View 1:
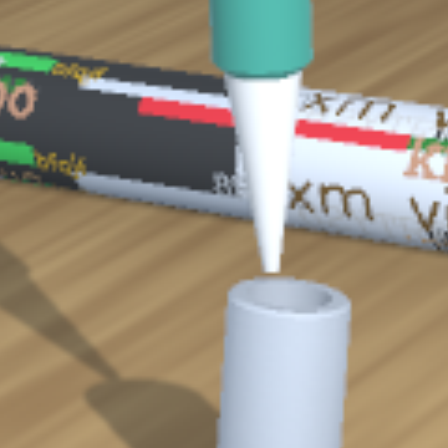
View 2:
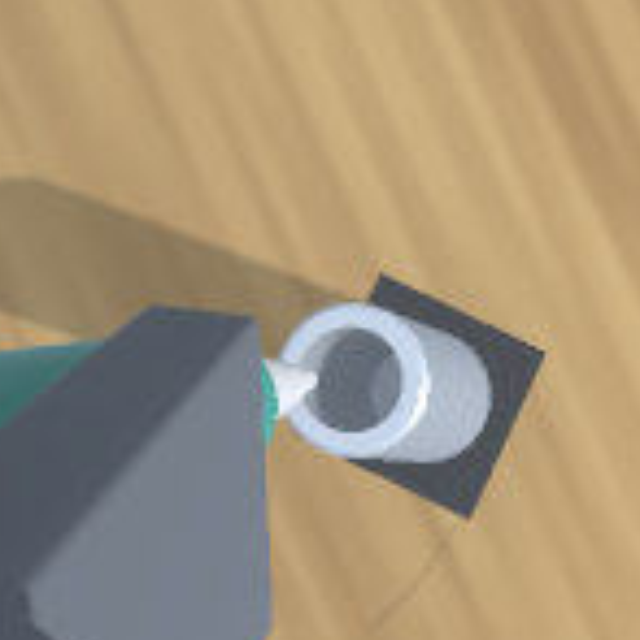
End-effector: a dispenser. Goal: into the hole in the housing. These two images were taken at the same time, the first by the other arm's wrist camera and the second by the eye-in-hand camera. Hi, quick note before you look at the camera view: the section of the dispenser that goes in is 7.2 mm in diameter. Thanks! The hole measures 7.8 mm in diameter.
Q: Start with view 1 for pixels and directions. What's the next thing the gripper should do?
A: Swing the dispenser's back end 5.9° to the right and 4.7° further from the camera, pivoting on its tip. Shift the dispenser 1.8 mm to the right and 2.0 mm nearer to the camera. Then slide it straight in.
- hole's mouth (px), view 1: (289, 295)
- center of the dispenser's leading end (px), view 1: (271, 270)
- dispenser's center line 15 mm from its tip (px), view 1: (264, 117)
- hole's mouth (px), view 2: (350, 379)
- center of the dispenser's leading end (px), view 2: (307, 378)
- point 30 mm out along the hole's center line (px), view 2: (203, 347)
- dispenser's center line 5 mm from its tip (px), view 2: (285, 383)
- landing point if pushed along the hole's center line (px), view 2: (314, 380)
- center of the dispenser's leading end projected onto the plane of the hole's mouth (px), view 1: (270, 286)
